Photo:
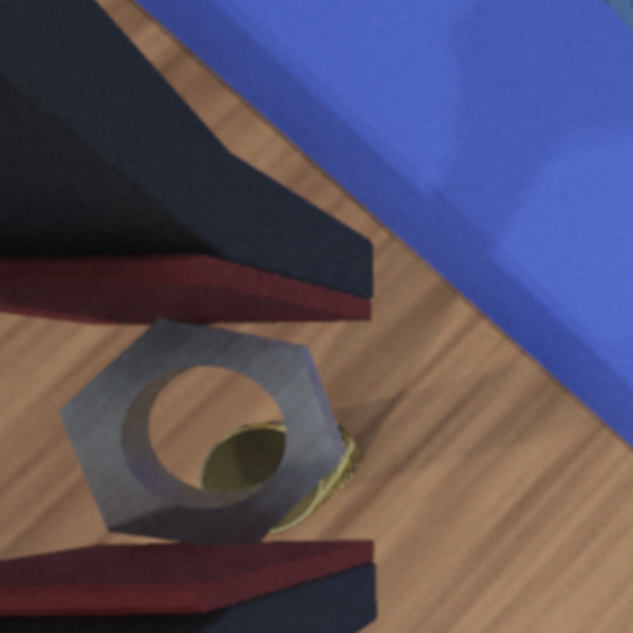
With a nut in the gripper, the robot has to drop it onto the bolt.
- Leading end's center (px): x=225, y=427
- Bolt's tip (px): x=262, y=479
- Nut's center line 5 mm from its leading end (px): x=214, y=433
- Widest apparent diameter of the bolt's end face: 124 px
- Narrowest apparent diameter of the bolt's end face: 109 px
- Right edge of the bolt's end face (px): x=323, y=477
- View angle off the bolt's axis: 10°
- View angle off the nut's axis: 10°

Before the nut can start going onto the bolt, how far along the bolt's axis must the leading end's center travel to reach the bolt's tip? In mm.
Unclear when looking along the axis: probably 0 to 10 mm. A look from the side would settle it.
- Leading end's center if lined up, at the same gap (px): x=253, y=483
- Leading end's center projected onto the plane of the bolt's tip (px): x=235, y=426

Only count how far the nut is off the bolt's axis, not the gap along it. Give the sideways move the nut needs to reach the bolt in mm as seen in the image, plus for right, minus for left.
+2 mm

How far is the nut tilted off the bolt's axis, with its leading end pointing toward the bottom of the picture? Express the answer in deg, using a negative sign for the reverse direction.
-4

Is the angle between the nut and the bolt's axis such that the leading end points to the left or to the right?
Left

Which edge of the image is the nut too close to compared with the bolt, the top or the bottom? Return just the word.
top
